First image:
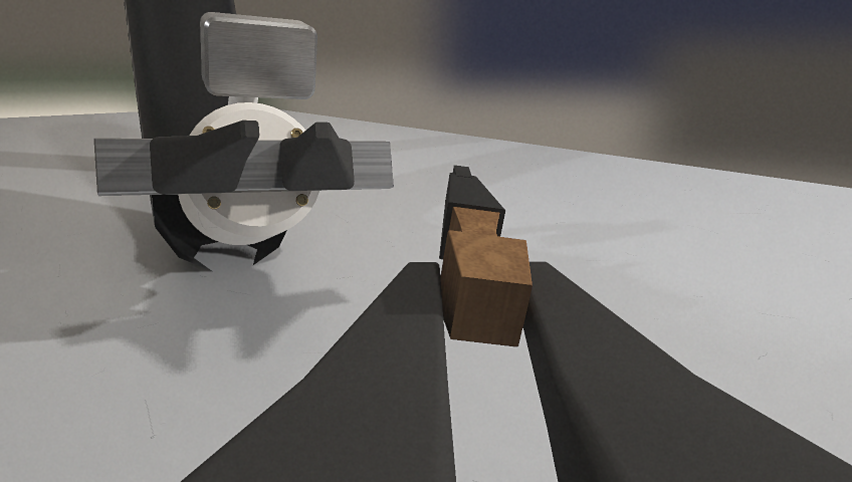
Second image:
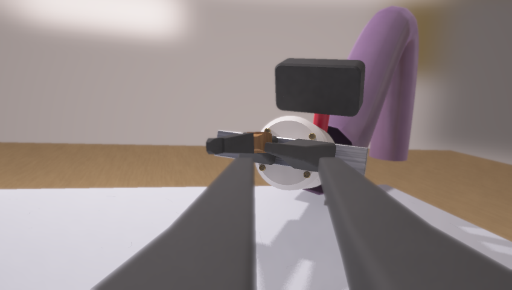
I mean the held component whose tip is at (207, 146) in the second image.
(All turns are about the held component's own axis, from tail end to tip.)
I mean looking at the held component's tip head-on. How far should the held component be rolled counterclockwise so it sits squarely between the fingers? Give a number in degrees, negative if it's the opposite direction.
-8
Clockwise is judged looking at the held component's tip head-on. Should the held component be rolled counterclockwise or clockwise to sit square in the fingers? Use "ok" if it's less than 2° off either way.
clockwise
